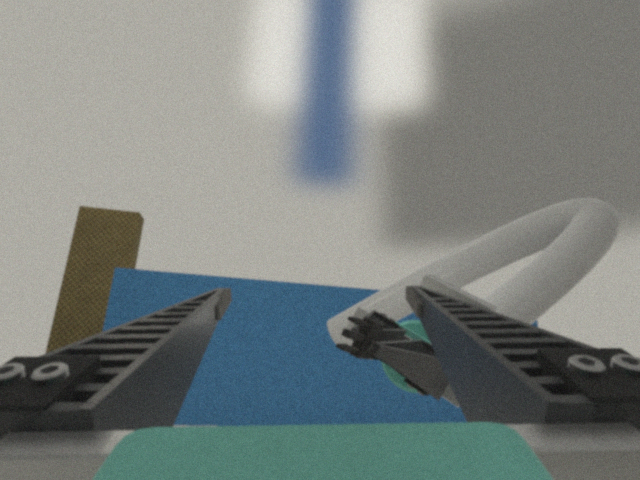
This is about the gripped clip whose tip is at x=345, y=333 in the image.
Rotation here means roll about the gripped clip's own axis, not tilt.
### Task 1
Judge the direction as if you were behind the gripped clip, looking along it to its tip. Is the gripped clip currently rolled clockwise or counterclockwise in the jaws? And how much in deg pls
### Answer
clockwise, 7°

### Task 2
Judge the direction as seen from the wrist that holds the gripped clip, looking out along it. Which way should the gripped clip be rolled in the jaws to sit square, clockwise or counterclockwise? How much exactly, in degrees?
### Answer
counterclockwise, 7°

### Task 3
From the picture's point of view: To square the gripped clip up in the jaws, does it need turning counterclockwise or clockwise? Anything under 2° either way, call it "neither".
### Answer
clockwise

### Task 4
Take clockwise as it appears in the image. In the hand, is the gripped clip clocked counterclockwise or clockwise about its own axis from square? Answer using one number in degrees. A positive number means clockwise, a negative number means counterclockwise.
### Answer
-7

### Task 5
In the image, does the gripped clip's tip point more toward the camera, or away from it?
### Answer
toward
